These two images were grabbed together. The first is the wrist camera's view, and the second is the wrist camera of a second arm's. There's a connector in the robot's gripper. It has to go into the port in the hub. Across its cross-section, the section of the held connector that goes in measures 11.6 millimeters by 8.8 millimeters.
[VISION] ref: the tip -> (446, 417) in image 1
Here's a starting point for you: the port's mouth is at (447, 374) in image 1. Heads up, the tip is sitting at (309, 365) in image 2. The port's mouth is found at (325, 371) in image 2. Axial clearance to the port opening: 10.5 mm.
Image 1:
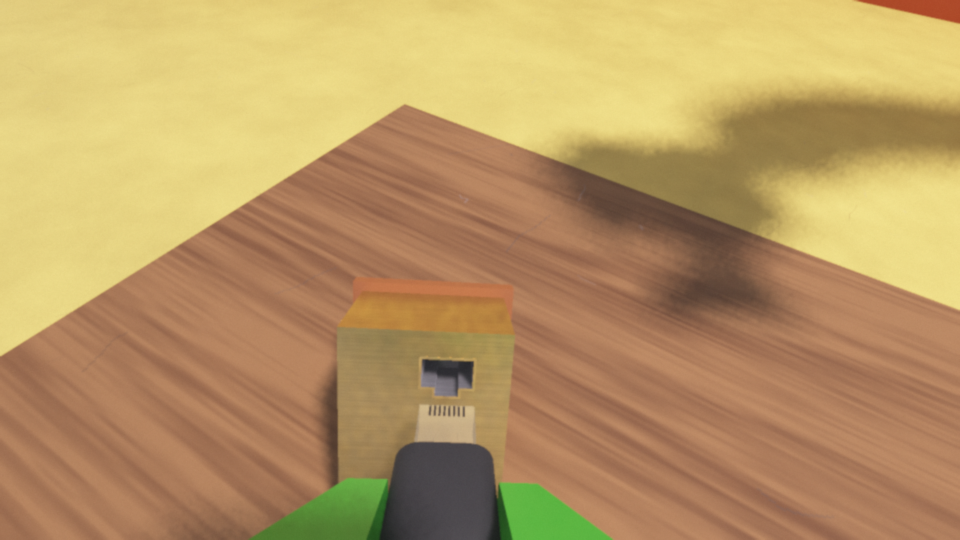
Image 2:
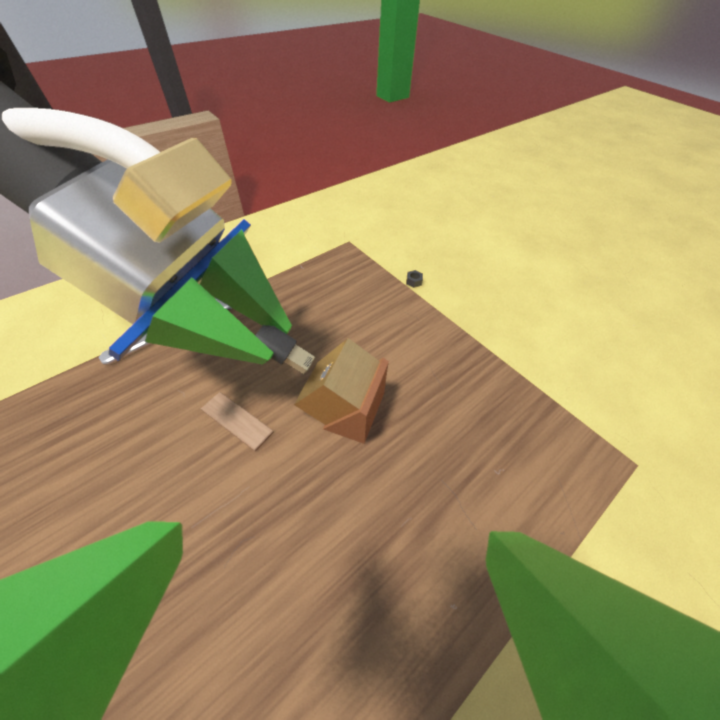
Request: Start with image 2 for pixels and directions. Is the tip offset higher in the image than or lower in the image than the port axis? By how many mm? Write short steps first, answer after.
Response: Tip at (309, 365), port at (325, 371)
Gap along the axis ≈ 10.5 mm
Pushed straight in, it lands at (322, 374)
Its miss has a component of 4.3 px down in the image
Scale that way ≈ 1.52 px/mm
Offset = 4.3 / 1.52 = 2.8 mm
So: Lower, 2.8 mm

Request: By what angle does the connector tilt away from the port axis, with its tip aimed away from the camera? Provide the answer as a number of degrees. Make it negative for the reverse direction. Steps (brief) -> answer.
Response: If it were straight, the connector would be seen about 81° from end-on
It's seen about 84° from end-on
Its tail end leans 84 - 81 = 3° away from the camera, so its tip points towards the camera
So: -3

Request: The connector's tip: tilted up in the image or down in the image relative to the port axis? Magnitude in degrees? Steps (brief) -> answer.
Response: Tip at (309, 365)
30 mm back along its center line: (269, 340)
If it were straight, that would be at (270, 338)
The difference has a component of 1.9 px down in the image
At about 1.58 px/mm, that's 1.9 / 1.58 = 1.2 mm
Its tail end leans asin(1.2 / 30) = 2° that way, so its tip points up in the image
So: Up, 2°

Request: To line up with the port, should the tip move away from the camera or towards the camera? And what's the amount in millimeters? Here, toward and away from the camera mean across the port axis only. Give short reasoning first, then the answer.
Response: Image 2: tip at (309, 365), port at (325, 371)
Image 1: tip at (446, 417), port at (447, 374)
Let g be the gap along the axis, d the offset away from image 2's camera, and s the offset downward in image 2
s ≈ 2.9 mm
In image 2 it looks 11.1 mm out along the axis: 0.98 g + 0.2 d = 11.1
In image 1 it looks 9.2 mm out along the axis: 0.45 g + 0.77 d + 0.46 s = 9.2
Solving: g = 10.5 mm, d = 4.1 mm
So: Towards, 4.1 mm
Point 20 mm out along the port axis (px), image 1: (444, 422)
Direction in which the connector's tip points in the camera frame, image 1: [-0.04, -0.31, 0.95]
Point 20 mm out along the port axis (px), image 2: (300, 354)
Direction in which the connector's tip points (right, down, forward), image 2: [0.81, 0.54, 0.23]
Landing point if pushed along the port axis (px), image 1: (447, 393)

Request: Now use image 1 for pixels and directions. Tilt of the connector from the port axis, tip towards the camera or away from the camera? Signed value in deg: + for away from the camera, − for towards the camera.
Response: -4

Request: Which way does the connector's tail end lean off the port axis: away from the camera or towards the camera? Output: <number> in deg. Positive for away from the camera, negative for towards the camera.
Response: 4

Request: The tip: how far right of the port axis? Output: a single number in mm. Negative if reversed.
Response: 0.4

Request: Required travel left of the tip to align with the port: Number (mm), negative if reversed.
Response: 0.4
